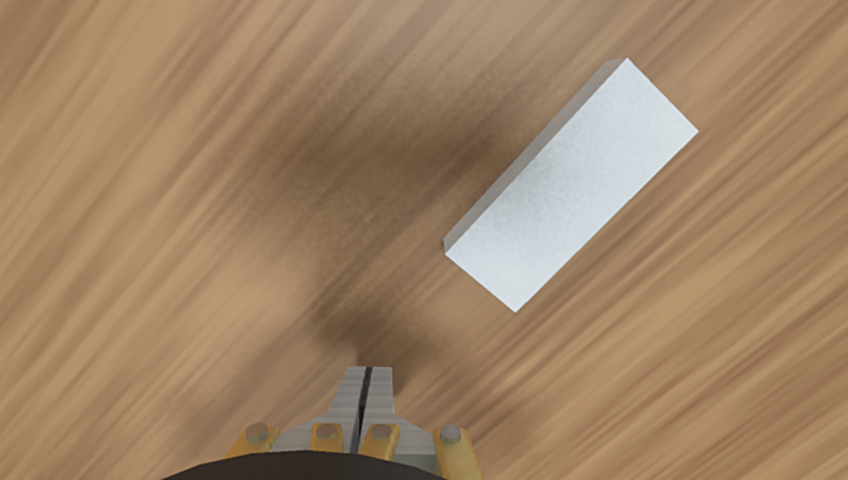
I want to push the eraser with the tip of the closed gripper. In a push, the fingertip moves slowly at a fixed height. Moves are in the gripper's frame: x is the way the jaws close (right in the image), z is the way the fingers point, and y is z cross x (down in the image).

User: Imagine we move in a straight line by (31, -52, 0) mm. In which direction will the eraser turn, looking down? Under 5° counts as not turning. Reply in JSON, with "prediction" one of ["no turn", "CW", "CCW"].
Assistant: {"prediction": "CW"}

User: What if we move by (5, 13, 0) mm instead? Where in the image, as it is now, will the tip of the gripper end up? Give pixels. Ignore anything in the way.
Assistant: (389, 432)

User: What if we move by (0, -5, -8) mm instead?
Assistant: (366, 396)
